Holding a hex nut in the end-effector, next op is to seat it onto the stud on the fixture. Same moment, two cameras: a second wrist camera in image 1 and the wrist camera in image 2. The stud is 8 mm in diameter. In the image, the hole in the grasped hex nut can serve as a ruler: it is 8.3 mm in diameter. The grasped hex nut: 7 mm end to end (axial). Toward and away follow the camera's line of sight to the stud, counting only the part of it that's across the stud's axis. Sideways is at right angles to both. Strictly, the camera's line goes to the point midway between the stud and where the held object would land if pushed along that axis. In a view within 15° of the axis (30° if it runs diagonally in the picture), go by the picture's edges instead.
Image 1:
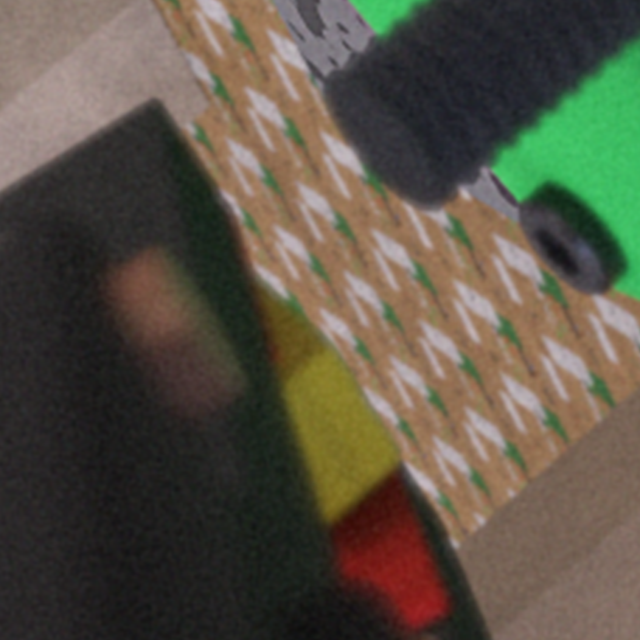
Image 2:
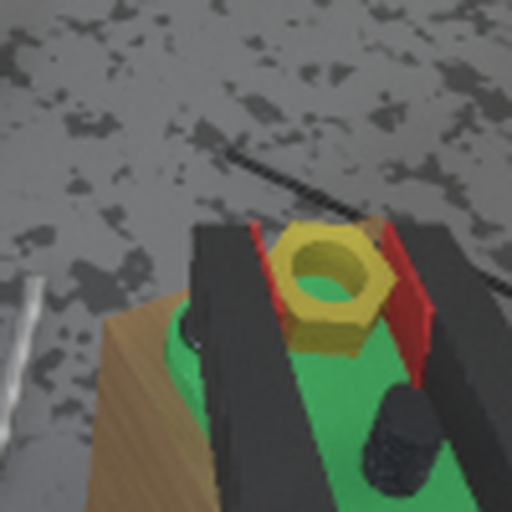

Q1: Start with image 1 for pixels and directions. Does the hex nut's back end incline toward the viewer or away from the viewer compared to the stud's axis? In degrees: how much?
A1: 0.0 degrees

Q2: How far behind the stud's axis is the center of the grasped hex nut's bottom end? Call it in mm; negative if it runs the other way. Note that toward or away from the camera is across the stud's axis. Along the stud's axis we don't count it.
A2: 13

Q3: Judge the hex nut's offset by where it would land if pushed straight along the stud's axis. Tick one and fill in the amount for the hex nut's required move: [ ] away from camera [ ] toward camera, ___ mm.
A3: Toward camera, 13 mm
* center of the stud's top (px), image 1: (379, 146)
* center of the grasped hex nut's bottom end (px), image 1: (300, 357)
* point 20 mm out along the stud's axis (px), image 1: (35, 434)
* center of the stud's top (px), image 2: (417, 410)
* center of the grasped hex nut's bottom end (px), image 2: (318, 306)
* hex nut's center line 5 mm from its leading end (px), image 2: (326, 280)
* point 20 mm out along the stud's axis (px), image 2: (460, 308)
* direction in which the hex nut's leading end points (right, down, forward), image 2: [0.00, 0.71, 0.71]
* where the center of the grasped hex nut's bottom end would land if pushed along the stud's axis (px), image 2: (310, 335)
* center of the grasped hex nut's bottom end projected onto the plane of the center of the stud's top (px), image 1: (391, 280)

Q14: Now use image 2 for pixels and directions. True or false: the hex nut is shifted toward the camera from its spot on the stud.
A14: False
